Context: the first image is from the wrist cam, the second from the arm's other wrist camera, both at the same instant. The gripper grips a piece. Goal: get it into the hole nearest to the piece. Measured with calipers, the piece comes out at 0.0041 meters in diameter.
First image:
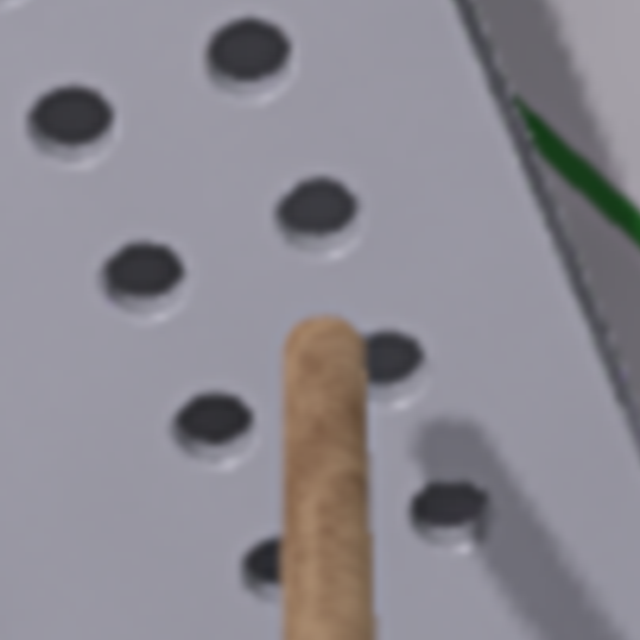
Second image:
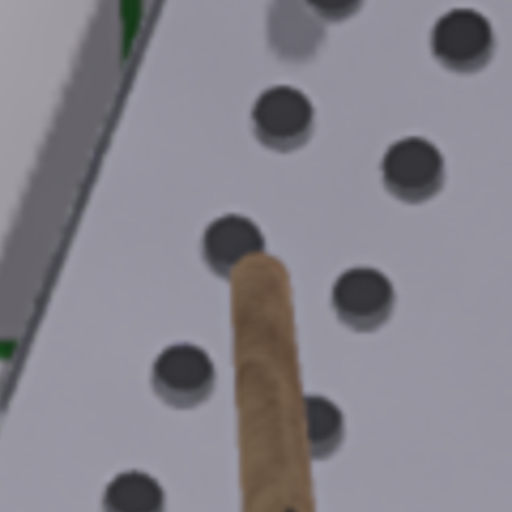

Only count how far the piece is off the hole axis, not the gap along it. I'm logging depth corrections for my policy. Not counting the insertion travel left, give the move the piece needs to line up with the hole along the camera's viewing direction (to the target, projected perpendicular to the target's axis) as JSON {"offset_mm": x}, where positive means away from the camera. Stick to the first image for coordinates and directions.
{"offset_mm": -2.4}
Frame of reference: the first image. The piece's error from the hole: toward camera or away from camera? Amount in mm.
Away from camera, 2.4 mm.
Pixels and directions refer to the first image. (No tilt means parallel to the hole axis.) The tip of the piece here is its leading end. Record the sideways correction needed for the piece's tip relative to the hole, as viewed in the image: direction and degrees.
Left, 2°
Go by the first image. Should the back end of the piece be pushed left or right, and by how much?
Right, 2°
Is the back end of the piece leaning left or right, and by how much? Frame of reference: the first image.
Left, 2°
